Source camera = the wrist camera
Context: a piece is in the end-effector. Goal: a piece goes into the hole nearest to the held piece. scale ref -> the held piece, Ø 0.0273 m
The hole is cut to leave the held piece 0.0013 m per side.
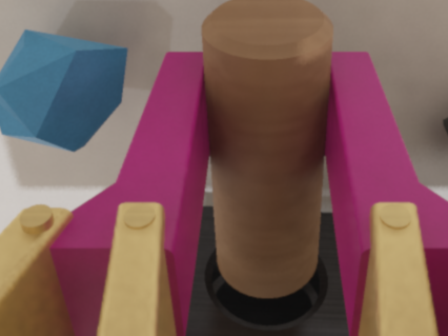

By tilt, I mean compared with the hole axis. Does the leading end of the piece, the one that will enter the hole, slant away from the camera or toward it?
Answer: away

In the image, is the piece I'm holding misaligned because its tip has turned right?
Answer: Yes

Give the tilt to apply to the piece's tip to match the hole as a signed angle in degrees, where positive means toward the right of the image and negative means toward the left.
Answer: -4.0°

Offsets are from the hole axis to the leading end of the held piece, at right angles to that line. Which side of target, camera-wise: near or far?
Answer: Far.

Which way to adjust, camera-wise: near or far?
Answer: Near.

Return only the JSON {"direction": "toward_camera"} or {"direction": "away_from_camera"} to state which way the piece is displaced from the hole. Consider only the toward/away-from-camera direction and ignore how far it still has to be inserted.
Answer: {"direction": "away_from_camera"}
